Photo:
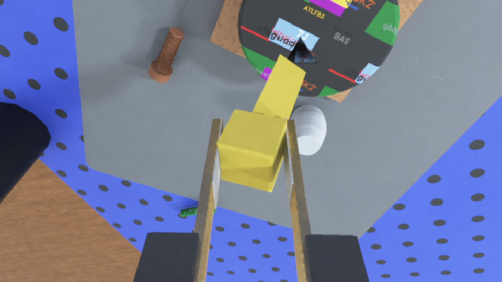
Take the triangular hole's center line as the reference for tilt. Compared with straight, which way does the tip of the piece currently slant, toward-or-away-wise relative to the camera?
Toward the camera

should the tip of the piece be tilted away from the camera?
yes

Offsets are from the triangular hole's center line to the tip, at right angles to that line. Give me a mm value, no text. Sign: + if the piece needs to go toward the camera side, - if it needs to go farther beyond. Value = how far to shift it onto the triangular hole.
-2.3

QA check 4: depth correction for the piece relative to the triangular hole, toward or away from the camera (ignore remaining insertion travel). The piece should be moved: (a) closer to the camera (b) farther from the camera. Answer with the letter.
b

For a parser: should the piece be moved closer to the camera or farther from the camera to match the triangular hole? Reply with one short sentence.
It should be moved farther from the camera.

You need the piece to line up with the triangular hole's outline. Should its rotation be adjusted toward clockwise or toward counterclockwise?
It should be adjusted toward clockwise.

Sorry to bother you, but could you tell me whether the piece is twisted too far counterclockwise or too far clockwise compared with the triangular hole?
Counterclockwise

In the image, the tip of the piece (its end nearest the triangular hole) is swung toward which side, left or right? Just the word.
right

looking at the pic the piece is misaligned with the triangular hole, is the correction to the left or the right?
to the right
